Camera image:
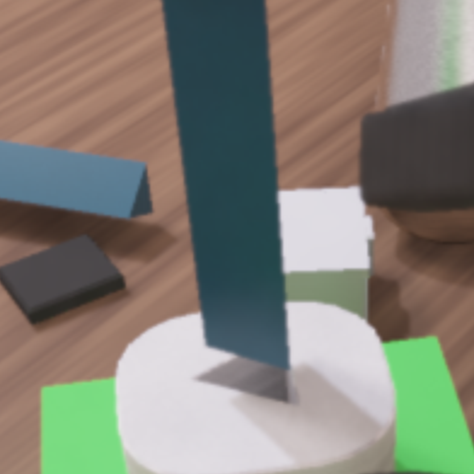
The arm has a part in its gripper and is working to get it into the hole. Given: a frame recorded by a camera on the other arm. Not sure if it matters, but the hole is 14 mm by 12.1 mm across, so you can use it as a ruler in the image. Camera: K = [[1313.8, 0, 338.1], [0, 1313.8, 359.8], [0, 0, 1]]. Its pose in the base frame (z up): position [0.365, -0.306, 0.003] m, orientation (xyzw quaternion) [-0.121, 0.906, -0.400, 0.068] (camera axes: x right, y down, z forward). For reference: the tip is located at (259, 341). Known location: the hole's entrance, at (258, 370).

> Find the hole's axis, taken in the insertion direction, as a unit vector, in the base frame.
[0.00, 0.00, -1.00]

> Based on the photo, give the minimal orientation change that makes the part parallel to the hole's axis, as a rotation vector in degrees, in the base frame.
[0, 0, 0]

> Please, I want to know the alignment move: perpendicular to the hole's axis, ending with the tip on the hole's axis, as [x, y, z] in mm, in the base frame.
[1.1, -1.3, 0.0]

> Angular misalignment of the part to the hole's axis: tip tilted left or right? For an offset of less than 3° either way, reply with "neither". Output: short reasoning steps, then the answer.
Tip at (259, 341)
30 mm back along its center line: (240, 123)
If it were straight, that would be at (240, 123)
The difference has a component of 0.0 px left
At about 9.69 px/mm, that's 0.0 / 9.69 = 0.0 mm
Its rear end leans asin(0.0 / 30) = 0° that way
Answer: neither

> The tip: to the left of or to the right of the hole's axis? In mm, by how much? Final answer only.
0.5 mm right

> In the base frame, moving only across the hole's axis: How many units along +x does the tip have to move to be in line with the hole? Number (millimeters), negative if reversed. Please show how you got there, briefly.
Move right ≈ -0.5 mm, along [-0.93, -0.37, 0.00]
Move to the far side ≈ 1.6 mm, along [0.37, -0.93, 0.00]
x: -0.5 × -0.93 + 1.6 × 0.37 = 1.1 mm
Answer: +1.1

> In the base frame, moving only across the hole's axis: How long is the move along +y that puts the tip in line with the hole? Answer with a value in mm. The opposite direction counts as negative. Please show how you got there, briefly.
Move right ≈ -0.5 mm, along [-0.93, -0.37, 0.00]
Move to the far side ≈ 1.6 mm, along [0.37, -0.93, 0.00]
y: -0.5 × -0.37 + 1.6 × -0.93 = -1.3 mm
Answer: -1.3

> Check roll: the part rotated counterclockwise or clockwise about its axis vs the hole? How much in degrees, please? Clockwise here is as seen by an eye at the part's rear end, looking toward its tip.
3° clockwise

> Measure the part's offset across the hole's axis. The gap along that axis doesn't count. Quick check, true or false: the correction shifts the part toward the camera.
False

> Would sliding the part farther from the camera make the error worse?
No
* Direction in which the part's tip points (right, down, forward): [0.03, 0.74, 0.67]
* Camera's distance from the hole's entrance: 16.1 cm
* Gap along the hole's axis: 6.0 mm
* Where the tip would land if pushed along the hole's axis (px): (263, 378)
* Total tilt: 0°
